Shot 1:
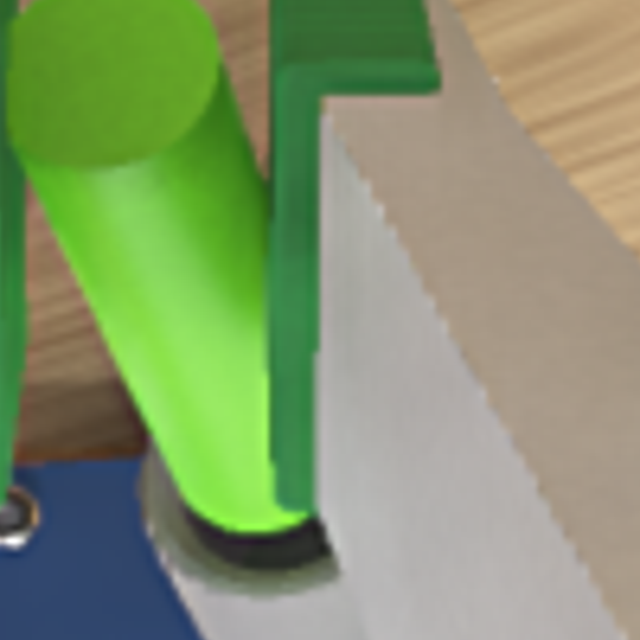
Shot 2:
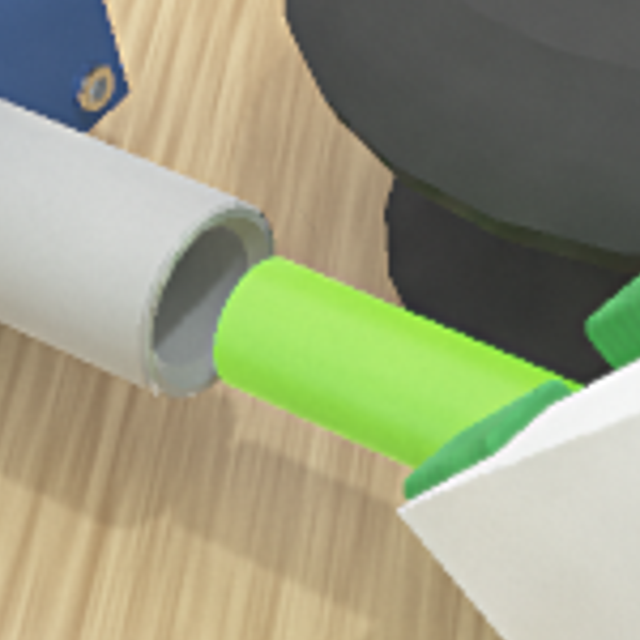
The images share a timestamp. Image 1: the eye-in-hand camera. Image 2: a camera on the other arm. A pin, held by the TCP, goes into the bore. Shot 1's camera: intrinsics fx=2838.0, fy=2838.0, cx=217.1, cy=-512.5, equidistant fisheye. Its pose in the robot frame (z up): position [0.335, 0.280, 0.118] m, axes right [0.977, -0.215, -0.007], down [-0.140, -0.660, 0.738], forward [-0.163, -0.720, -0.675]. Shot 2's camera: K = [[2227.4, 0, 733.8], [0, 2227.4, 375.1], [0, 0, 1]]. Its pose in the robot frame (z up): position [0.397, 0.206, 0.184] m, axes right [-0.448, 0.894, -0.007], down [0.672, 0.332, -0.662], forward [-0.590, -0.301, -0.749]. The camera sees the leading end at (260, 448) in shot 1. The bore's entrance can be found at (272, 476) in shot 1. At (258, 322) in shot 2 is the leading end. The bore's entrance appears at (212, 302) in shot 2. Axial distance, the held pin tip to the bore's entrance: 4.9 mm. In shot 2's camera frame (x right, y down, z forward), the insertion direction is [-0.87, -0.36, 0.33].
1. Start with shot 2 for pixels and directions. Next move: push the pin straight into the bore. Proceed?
Yes. It's lined up and straight, so push it straight in.

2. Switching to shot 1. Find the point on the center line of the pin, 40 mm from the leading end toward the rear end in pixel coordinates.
(140, 158)

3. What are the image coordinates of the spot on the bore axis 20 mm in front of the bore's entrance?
(220, 352)

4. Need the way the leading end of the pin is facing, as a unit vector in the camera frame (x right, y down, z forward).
[0.17, 0.67, 0.73]

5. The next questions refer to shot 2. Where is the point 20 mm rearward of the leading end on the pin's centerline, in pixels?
(453, 408)

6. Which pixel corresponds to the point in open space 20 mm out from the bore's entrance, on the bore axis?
(404, 386)

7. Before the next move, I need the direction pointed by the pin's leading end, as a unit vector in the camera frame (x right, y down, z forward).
[-0.87, -0.36, 0.33]

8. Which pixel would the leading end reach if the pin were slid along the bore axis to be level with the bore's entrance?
(212, 302)

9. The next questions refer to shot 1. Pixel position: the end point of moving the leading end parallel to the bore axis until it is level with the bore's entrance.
(272, 476)

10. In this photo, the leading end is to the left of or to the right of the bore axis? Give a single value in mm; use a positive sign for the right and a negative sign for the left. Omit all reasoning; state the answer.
0.0
